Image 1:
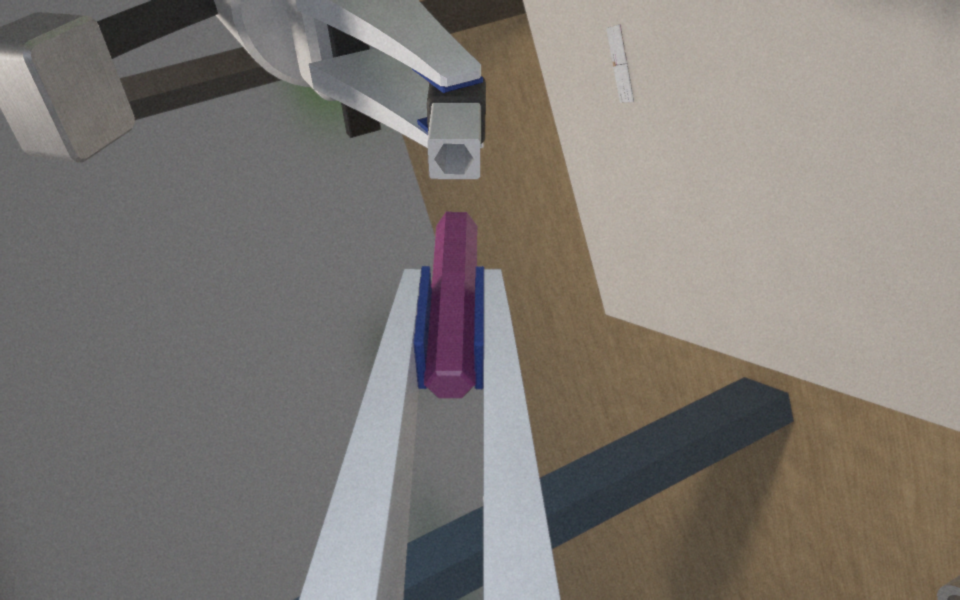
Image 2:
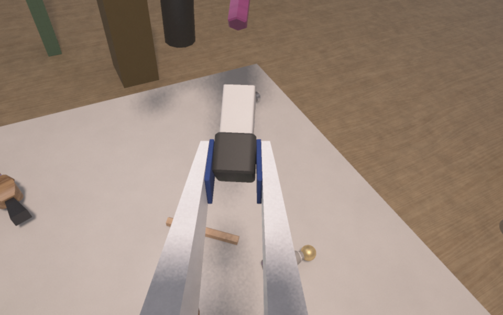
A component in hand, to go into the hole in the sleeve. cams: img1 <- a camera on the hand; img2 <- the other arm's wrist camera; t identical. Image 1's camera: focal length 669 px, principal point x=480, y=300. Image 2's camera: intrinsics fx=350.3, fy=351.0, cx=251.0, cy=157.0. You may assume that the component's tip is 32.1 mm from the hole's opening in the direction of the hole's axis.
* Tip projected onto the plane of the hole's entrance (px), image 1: x=460, y=147
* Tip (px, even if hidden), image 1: x=456, y=224
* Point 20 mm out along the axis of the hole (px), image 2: x=243, y=47
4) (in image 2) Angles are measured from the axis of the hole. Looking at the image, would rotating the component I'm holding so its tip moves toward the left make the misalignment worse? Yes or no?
Yes
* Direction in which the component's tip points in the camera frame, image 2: [-0.10, 0.96, -0.27]
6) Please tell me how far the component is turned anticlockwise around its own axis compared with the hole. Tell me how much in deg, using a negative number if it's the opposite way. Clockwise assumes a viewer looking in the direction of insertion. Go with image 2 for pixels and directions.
0
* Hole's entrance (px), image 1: x=454, y=159
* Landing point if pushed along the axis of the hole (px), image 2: x=231, y=94
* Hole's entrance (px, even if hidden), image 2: x=240, y=93
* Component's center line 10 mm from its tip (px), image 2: x=239, y=4
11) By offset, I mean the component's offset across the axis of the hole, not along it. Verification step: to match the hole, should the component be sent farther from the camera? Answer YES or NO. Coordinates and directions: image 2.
NO
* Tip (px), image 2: x=237, y=24
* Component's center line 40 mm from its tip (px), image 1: x=450, y=367
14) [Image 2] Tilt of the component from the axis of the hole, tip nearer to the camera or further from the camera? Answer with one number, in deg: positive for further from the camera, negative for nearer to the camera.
0
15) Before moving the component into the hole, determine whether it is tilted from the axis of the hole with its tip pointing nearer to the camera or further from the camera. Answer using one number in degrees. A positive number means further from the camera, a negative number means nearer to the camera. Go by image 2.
0
